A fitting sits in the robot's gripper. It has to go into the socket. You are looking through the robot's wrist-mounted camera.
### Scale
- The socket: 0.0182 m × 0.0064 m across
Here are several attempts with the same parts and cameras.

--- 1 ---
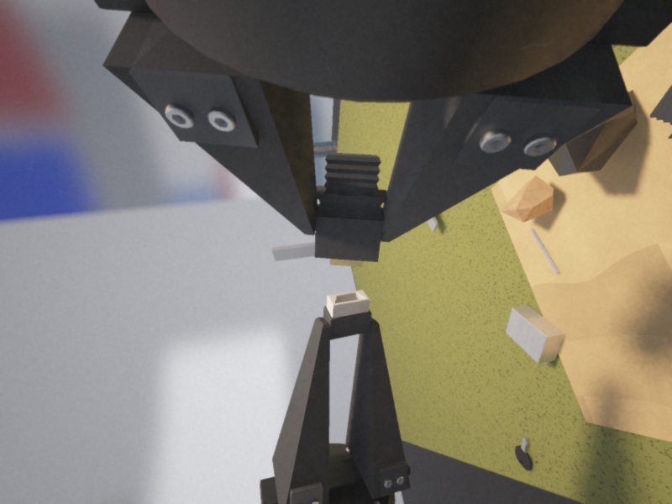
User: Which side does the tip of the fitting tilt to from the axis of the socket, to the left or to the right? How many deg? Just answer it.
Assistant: 1° right
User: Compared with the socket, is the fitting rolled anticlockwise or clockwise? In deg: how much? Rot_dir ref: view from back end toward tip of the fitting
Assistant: 23° clockwise
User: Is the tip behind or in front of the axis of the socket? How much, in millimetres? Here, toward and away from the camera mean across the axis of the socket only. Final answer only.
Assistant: 2.7 mm in front
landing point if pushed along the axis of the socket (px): (343, 299)
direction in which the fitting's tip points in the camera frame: [-0.05, 0.93, 0.37]

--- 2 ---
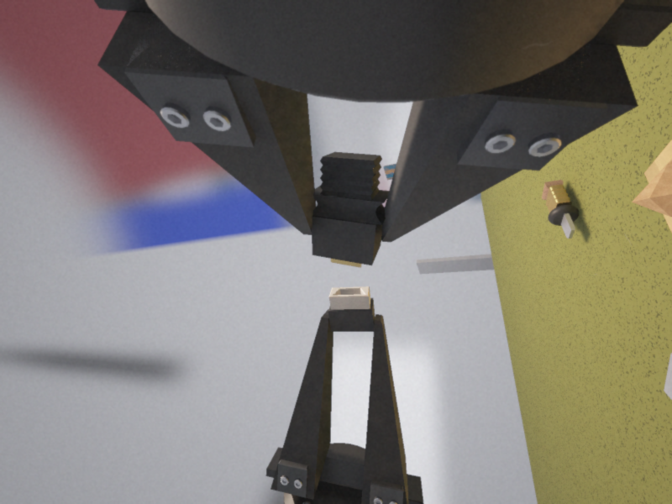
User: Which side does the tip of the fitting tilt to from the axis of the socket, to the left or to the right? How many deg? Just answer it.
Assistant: 9° left
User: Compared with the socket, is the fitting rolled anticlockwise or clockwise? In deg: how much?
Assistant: 9° clockwise
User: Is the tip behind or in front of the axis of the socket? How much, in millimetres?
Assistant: 3.6 mm in front
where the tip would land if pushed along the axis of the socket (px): (351, 294)
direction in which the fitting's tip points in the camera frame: [-0.03, 0.90, 0.44]

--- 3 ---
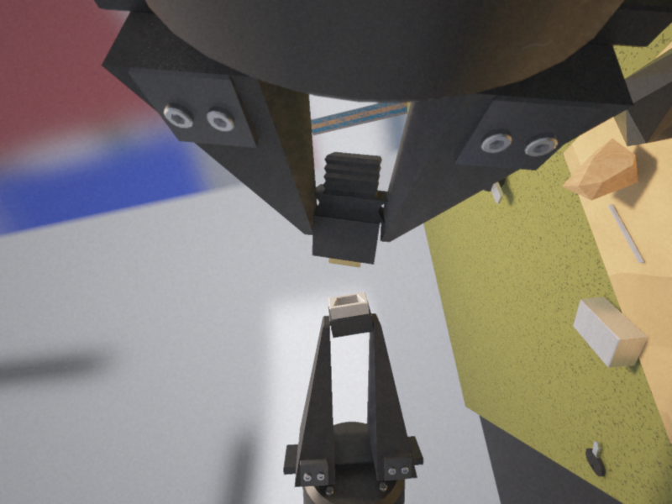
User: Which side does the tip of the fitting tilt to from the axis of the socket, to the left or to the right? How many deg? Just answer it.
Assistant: 11° left
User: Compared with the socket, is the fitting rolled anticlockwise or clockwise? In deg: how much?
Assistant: 16° clockwise
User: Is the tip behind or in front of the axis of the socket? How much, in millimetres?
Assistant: 2.0 mm in front
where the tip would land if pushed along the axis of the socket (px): (350, 301)
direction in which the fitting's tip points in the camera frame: [-0.07, 0.91, 0.41]

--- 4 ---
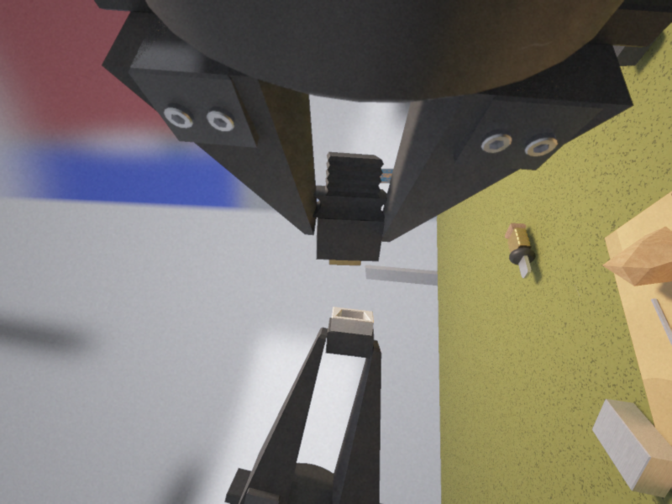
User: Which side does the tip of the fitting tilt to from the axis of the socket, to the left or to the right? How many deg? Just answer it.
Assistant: 1° right
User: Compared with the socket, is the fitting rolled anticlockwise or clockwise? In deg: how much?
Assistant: 7° anticlockwise
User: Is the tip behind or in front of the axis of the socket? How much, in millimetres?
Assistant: 7.7 mm behind
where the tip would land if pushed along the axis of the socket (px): (339, 304)
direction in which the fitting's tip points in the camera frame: [-0.07, 0.91, 0.41]

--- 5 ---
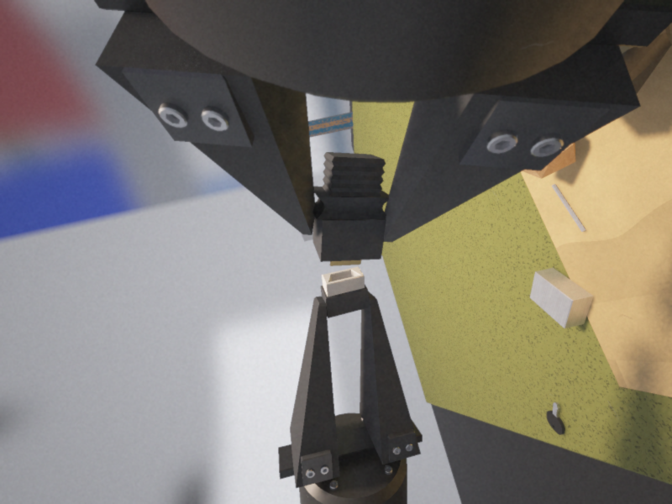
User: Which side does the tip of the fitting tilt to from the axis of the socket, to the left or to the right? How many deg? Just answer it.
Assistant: 8° left
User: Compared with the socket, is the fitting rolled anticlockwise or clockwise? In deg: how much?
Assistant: 3° clockwise
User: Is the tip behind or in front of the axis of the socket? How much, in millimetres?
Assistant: 5.5 mm in front
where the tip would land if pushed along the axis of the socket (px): (345, 280)
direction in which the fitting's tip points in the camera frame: [-0.07, 0.91, 0.41]
